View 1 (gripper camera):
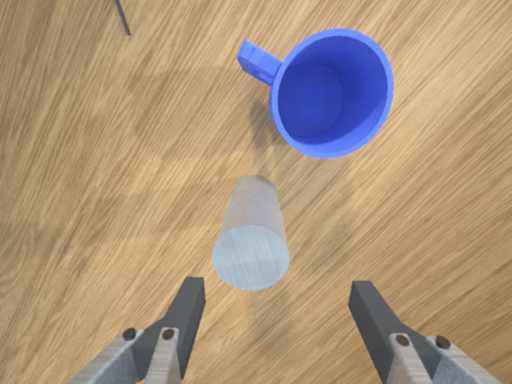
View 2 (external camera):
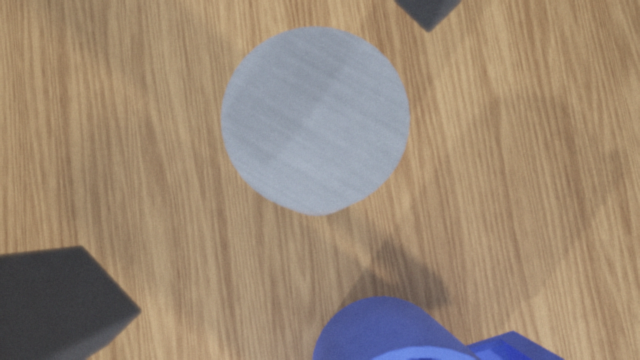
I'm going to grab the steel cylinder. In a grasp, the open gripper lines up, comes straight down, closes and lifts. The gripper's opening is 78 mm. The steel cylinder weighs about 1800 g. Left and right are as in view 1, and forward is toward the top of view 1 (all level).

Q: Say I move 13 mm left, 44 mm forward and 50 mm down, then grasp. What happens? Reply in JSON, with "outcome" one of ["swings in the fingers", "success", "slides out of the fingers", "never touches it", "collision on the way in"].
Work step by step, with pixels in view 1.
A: Open fingertips: (197, 184) and (312, 186)
Their height above the table: 94 mm
Way in: clear.
Between the pads: nothing. They close 10 mm to the side of it.
Answer: {"outcome": "never touches it"}

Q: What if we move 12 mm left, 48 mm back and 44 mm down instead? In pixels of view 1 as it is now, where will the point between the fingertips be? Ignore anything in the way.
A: (256, 298)

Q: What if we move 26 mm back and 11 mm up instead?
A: (276, 345)

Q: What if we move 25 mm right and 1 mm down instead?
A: (324, 291)

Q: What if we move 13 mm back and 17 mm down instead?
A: (274, 287)
